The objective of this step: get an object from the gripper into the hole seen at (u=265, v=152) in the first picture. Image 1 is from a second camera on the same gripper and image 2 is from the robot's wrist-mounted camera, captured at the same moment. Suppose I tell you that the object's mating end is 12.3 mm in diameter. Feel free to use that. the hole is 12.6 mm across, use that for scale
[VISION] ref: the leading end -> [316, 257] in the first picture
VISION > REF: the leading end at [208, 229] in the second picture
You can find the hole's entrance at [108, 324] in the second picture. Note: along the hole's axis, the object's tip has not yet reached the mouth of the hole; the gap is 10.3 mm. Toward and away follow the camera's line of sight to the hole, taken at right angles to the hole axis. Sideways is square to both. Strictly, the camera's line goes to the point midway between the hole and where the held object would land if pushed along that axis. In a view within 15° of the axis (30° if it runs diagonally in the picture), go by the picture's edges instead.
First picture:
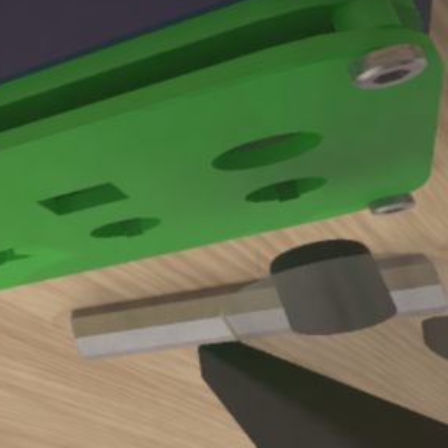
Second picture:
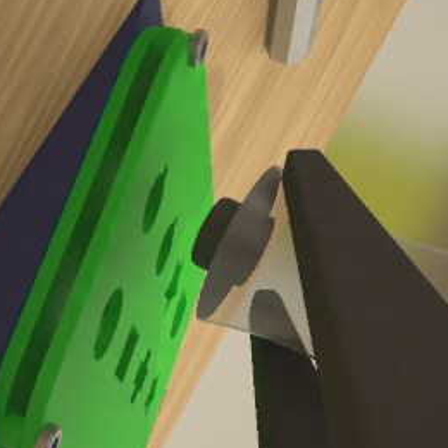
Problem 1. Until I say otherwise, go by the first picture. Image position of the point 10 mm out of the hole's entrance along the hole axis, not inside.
[295, 231]
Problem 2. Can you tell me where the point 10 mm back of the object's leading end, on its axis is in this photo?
[347, 330]
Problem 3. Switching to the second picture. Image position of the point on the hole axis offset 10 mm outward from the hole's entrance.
[167, 343]
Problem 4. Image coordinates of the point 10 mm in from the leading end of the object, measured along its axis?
[264, 256]
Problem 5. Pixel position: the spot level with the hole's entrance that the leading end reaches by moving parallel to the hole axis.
[149, 213]
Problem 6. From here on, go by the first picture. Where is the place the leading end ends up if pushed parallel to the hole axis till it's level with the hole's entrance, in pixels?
[289, 185]
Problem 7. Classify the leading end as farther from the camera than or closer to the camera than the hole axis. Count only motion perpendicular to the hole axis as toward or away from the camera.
Farther
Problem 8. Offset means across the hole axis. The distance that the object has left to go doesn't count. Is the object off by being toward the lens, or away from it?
Away from the lens, 20.0 mm.
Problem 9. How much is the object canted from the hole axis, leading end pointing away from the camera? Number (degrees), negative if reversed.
11
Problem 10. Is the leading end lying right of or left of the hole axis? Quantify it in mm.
1.1 mm right
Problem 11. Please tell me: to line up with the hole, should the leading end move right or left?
Left
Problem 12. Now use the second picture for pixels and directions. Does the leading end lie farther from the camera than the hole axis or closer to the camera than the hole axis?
Farther
